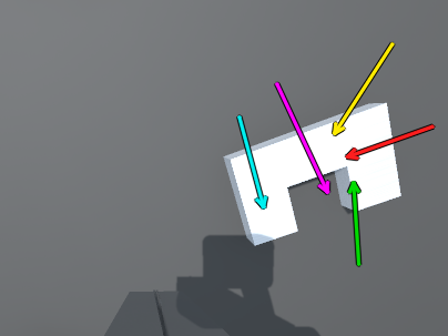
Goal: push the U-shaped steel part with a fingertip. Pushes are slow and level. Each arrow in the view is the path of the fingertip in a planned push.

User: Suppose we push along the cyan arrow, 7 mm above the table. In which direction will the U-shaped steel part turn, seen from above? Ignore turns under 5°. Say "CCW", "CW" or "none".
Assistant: CCW

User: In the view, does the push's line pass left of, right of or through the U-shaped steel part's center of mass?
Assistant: Left of it

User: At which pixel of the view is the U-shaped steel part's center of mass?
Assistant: [309, 170]

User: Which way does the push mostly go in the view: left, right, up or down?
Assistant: down
